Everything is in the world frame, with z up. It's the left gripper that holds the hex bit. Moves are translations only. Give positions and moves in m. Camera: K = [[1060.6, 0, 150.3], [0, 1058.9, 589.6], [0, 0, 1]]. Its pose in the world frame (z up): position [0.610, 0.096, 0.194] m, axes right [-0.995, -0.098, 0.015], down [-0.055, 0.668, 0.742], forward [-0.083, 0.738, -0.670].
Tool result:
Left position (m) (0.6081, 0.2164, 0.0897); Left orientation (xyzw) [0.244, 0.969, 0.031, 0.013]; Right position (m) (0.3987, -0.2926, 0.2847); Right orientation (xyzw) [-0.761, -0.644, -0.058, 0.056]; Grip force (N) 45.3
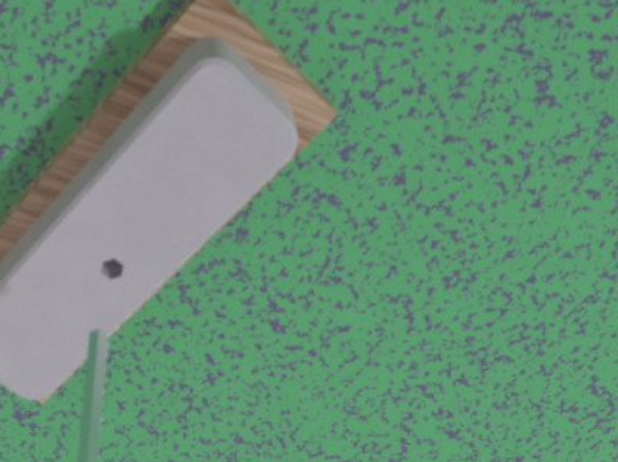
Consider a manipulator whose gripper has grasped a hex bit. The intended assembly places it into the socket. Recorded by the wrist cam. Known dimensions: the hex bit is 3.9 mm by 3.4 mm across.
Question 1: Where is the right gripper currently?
(0.3987, -0.2926, 0.2847)
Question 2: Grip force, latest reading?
45.3 N
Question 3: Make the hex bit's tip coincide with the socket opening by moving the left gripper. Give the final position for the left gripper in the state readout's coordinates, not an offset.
(0.6060, 0.2140, 0.0712)
